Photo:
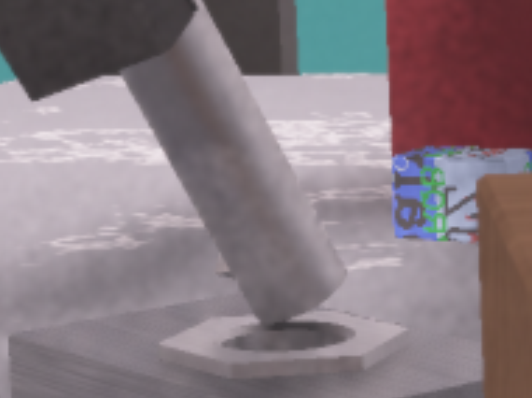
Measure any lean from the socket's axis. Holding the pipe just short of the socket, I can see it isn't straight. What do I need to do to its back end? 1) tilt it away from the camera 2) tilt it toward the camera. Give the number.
1
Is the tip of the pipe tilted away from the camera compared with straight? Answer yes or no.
yes
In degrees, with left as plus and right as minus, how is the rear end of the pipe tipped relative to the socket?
+24°
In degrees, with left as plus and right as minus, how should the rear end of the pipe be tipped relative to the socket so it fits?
-24°
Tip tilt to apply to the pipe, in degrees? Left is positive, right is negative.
+24°
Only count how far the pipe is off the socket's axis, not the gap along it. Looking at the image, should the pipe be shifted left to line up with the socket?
Yes
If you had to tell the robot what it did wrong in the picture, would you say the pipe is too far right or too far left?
I'd say it's too far right.
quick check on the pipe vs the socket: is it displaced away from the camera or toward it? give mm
away from the camera, 4.4 mm
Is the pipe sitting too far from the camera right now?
Yes
